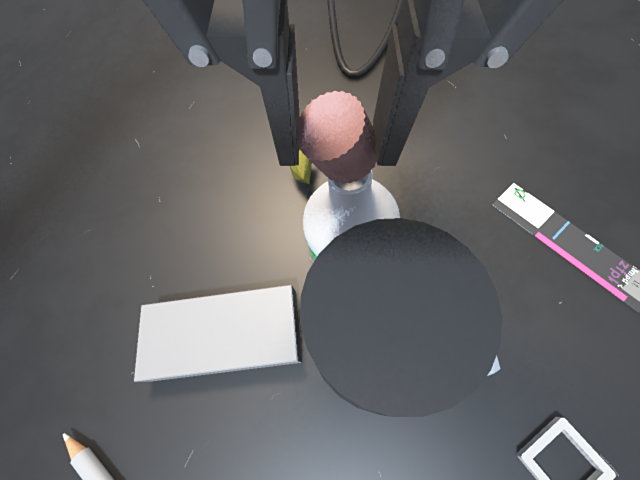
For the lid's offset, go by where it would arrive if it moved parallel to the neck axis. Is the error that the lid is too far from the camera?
Yes
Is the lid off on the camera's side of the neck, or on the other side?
the other side
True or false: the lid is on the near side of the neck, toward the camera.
False
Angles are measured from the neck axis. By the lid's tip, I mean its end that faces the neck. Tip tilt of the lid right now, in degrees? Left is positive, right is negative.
-18°
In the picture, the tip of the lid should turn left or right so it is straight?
left
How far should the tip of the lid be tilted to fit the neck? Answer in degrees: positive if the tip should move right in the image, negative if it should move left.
-18°
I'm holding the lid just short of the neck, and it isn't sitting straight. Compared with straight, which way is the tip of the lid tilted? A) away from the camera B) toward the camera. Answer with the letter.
A
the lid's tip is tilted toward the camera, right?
no
